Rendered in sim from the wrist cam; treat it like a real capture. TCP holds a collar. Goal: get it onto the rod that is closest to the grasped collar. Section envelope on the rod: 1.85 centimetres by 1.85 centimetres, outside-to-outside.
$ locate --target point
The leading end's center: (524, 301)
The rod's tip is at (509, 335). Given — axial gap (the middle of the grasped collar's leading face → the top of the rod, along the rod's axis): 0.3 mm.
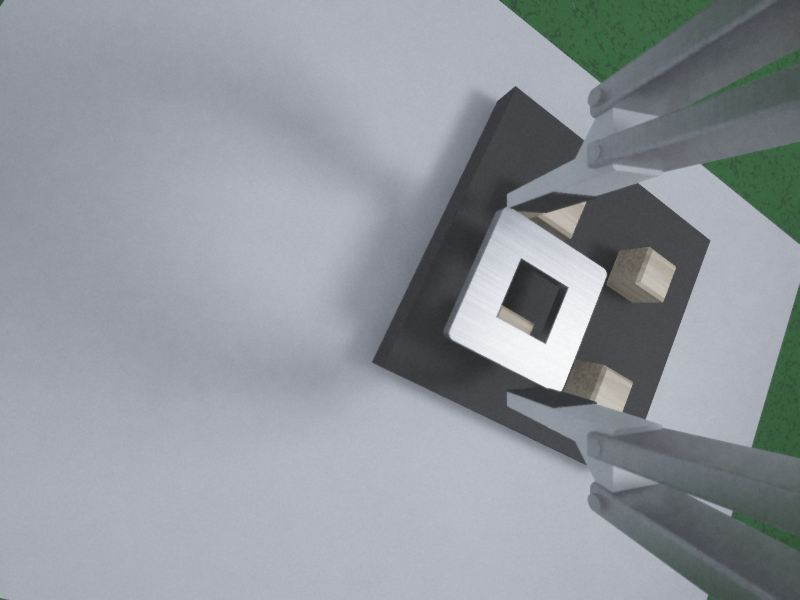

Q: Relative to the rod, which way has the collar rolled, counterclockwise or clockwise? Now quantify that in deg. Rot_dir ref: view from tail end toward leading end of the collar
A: counterclockwise, 0.9°
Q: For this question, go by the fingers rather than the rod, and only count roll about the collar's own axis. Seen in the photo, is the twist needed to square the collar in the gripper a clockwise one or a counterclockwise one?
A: It's a counterclockwise twist.
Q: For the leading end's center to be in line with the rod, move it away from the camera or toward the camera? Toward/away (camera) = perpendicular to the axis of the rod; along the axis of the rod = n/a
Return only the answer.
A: toward
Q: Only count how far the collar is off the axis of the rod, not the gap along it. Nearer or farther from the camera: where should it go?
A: nearer
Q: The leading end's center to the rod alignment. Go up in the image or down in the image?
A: down
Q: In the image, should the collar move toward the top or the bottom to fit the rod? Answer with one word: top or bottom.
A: bottom
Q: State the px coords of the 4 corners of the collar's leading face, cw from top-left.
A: (497, 207), (598, 272), (551, 391), (440, 335)
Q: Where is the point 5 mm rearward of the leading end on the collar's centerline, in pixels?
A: (533, 301)
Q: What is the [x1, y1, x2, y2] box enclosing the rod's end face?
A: [485, 308, 533, 362]
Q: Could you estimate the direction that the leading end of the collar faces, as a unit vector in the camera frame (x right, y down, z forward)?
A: [-0.33, 0.00, 0.95]
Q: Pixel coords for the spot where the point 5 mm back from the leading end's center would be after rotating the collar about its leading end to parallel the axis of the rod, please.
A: (533, 301)
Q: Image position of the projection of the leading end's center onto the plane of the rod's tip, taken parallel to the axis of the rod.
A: (524, 301)
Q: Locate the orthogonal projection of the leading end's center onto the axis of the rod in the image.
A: (510, 335)
